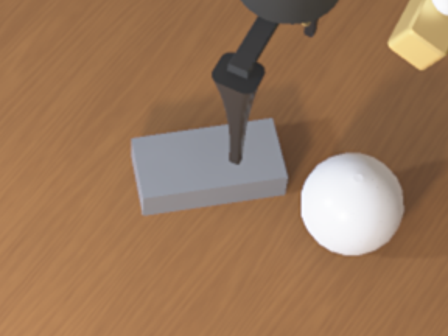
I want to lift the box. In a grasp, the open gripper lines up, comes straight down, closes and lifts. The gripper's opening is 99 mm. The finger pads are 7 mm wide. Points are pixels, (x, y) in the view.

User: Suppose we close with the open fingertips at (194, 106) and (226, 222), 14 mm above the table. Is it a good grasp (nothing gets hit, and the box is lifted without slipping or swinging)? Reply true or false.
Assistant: true
